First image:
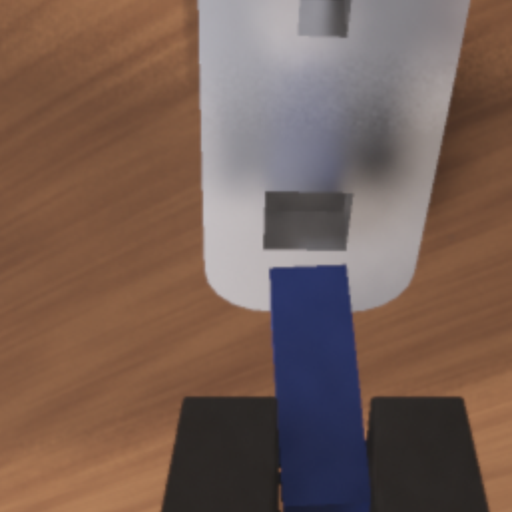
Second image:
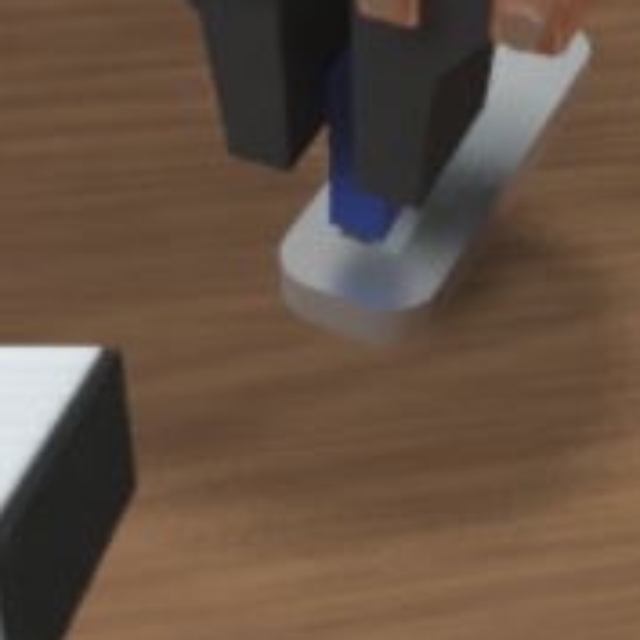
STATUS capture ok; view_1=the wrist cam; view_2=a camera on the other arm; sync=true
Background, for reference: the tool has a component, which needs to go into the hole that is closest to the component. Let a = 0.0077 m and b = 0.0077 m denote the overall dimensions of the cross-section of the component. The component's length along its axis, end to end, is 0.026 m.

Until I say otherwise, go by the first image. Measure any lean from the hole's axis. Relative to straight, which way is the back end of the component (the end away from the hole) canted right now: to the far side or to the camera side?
Far side
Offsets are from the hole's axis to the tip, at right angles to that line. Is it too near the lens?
No
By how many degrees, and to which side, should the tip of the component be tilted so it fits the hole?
2° to the right
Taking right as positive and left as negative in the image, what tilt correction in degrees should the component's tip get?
2°
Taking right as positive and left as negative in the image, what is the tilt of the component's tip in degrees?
-2°
